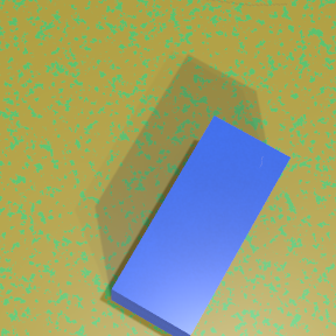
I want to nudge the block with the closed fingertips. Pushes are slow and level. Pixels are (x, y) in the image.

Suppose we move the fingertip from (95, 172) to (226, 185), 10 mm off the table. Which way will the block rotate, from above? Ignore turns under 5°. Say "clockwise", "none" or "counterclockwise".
clockwise
